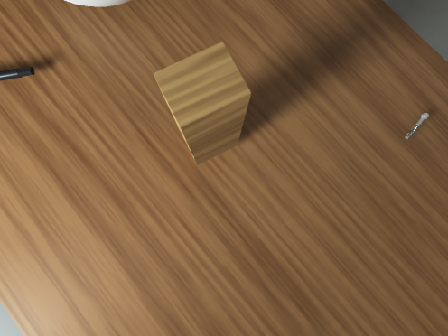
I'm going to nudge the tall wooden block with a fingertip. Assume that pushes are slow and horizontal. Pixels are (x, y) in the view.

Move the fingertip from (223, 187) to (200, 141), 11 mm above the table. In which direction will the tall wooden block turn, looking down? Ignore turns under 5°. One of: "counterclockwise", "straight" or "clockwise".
clockwise
